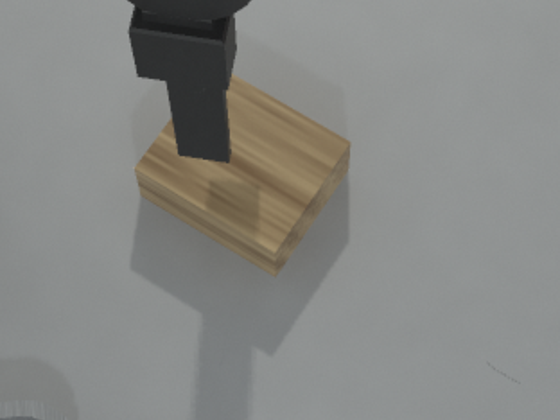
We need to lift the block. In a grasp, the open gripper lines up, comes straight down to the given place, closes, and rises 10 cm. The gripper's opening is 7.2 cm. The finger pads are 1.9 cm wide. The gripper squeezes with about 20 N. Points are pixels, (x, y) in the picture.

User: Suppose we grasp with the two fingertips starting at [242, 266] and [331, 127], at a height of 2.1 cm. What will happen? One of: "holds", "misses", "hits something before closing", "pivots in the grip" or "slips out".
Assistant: holds
